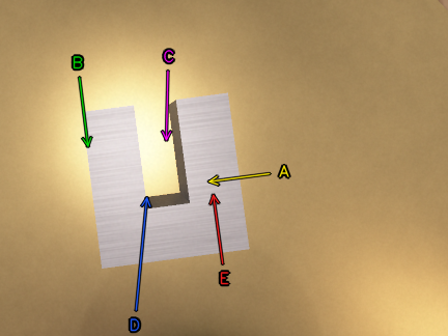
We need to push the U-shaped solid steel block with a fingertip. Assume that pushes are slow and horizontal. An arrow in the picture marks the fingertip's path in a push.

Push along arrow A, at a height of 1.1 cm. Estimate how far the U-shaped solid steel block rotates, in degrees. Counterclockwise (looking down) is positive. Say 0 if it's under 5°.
0
